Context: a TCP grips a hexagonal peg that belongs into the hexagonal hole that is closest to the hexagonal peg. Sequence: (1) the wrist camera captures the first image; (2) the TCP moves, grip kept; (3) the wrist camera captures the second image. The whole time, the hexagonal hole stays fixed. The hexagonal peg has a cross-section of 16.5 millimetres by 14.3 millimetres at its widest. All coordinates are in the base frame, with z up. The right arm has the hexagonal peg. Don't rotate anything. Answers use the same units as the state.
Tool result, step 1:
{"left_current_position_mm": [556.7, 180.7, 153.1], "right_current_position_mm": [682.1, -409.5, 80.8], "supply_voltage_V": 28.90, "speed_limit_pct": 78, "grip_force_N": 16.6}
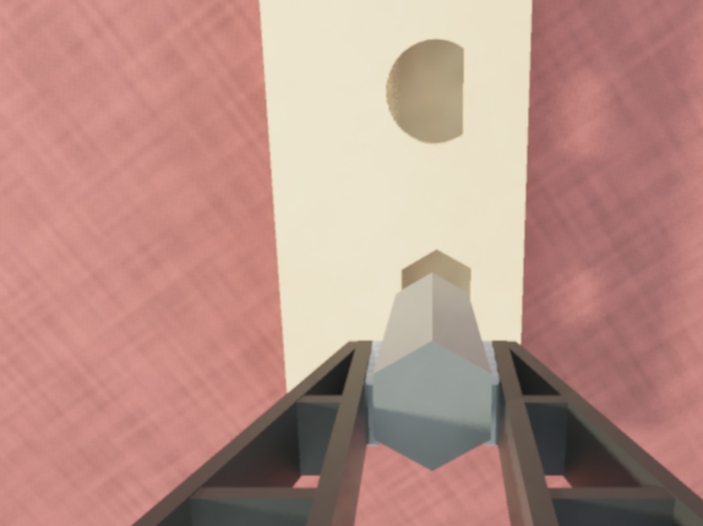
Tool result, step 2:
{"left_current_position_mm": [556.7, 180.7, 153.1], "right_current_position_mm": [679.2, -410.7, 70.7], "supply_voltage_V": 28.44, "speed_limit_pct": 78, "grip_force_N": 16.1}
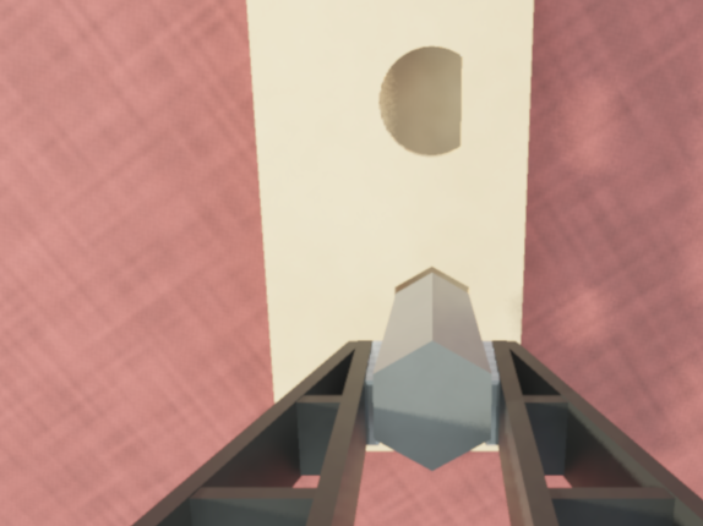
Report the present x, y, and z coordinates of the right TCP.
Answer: [679.2, -410.7, 70.7]

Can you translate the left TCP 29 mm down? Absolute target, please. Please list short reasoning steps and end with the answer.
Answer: Now at [556.7, 180.7, 153.1]
Move by [0.0, 0.0, -29.0]
x: 556.7 + 0.0 = 556.7
y: 180.7 + 0.0 = 180.7
z: 153.1 - 29.0 = 124.1
Final answer: [556.7, 180.7, 124.1]
